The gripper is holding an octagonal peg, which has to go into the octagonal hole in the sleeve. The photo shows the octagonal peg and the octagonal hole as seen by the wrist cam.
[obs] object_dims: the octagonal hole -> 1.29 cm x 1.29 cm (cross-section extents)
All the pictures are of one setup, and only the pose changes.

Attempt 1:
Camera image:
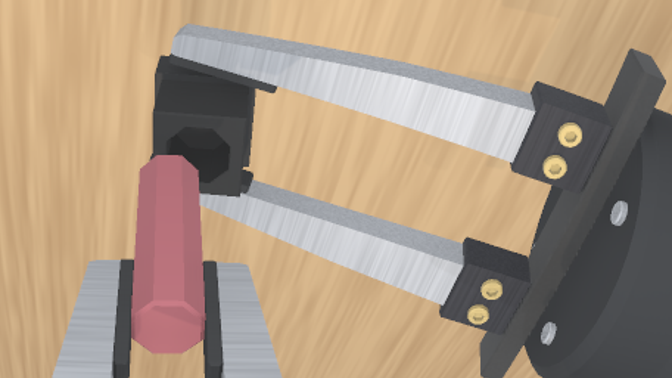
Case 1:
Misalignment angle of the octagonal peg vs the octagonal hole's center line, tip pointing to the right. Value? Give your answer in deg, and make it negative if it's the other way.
-7

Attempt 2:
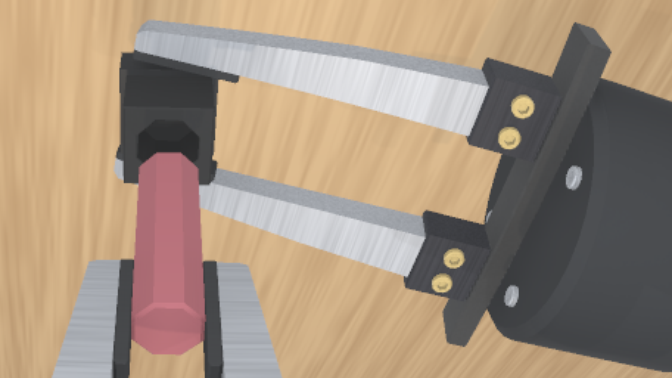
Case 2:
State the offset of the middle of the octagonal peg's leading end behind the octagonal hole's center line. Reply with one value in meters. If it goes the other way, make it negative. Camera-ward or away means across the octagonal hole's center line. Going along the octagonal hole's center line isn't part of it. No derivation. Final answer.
-0.0024
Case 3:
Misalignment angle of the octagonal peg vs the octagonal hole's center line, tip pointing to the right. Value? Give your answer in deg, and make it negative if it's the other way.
0

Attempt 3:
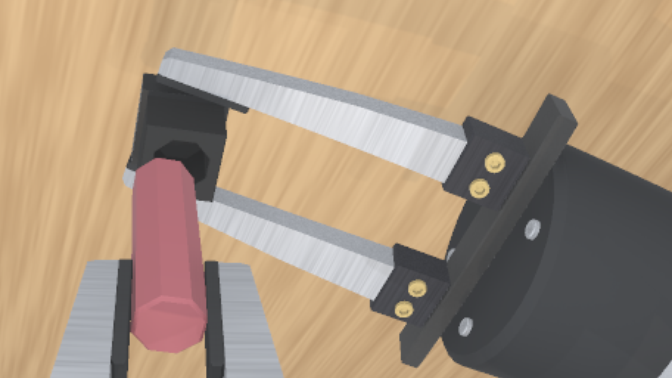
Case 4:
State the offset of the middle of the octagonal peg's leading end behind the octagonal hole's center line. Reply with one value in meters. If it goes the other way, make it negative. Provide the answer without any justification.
-0.0144
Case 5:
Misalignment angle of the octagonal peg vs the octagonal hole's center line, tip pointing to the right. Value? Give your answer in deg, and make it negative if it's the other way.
-2

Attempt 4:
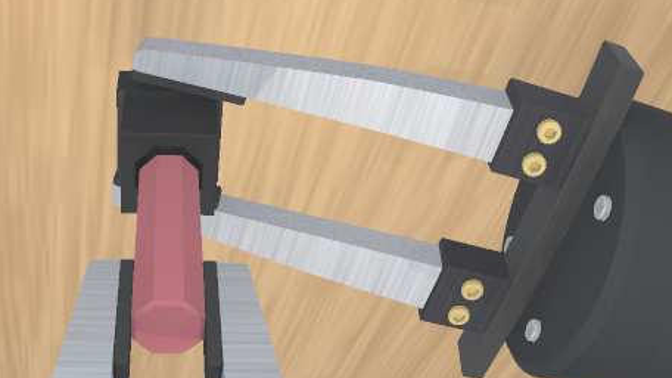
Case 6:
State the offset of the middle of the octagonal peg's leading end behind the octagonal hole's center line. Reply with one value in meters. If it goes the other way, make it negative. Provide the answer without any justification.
0.0000
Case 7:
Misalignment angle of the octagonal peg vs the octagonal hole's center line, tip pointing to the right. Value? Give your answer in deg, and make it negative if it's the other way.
0
